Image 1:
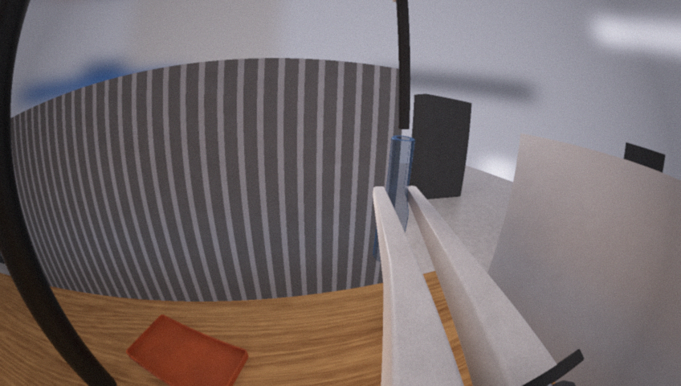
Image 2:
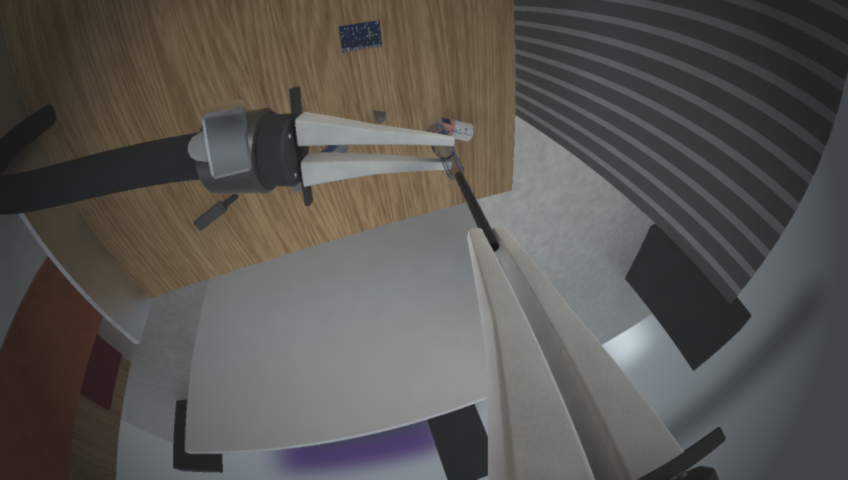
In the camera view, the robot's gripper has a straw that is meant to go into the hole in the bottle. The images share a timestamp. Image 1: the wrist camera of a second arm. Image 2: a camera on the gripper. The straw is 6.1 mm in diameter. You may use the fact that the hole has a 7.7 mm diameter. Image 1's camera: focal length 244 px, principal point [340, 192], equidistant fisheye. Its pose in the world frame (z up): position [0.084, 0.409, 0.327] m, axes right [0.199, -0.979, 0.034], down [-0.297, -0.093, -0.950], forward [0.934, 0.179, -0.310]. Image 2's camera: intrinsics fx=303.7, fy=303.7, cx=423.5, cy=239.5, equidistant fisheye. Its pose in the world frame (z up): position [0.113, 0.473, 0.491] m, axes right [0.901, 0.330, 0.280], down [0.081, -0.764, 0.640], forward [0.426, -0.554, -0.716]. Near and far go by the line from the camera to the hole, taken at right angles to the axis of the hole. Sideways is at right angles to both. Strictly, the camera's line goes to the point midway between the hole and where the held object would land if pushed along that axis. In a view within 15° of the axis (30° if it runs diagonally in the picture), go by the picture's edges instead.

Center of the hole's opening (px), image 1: [403, 138]
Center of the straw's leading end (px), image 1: [404, 128]
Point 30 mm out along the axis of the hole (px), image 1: [408, 83]
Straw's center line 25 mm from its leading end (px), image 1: [404, 82]
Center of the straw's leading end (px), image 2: [458, 175]
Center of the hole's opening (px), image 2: [455, 171]
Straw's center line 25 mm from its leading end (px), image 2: [466, 191]
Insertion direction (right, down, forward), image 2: [-0.13, -0.64, 0.76]
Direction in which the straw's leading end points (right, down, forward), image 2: [-0.09, -0.57, 0.82]
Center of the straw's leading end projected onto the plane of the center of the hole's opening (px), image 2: [457, 172]
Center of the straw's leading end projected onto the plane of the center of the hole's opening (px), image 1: [403, 137]

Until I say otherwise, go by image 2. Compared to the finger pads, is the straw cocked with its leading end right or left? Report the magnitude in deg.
0 deg

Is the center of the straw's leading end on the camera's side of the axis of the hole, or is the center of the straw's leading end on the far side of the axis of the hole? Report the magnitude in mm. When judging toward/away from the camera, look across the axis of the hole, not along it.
0.9 mm to the far side

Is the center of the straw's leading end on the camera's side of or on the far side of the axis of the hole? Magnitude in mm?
0.9 mm to the far side

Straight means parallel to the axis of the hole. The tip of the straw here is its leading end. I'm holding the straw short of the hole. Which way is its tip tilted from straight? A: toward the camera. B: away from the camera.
B

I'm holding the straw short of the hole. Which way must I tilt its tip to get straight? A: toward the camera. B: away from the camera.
A
